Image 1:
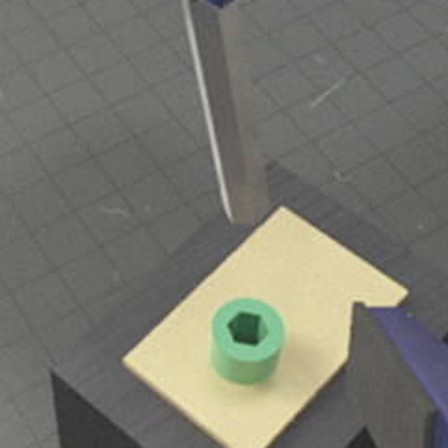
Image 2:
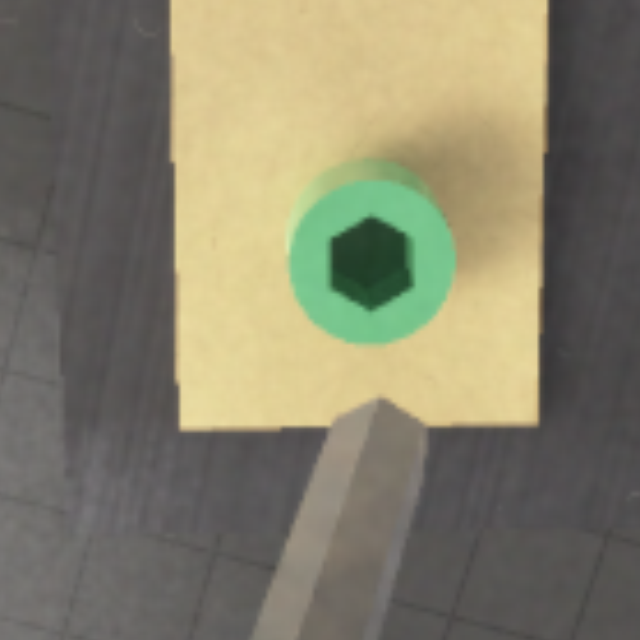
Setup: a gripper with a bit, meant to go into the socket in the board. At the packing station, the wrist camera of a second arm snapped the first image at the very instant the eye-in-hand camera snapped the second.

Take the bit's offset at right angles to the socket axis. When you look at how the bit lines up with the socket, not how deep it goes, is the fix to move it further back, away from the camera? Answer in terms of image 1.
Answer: Yes
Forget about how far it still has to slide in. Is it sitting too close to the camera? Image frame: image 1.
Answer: Yes
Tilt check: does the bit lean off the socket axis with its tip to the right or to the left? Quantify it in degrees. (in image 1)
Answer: Right, 11°
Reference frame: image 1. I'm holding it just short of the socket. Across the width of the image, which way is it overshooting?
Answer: To the left.
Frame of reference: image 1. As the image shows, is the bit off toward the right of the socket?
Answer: No
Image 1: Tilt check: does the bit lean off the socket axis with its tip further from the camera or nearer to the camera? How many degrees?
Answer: Nearer, 1°
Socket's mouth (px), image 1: x=247, y=328
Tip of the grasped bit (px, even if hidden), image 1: x=247, y=210
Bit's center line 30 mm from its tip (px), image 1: x=221, y=65
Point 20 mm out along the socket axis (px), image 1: x=258, y=266
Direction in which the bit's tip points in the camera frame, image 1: [0.24, 0.58, 0.77]
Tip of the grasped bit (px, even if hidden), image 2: x=379, y=442
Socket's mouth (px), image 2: x=371, y=263
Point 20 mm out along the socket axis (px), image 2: x=386, y=324
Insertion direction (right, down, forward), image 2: [0.00, -0.33, 0.94]
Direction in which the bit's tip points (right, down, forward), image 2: [0.17, -0.42, 0.89]
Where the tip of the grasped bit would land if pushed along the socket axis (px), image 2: x=353, y=307
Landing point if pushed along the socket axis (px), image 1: x=229, y=336
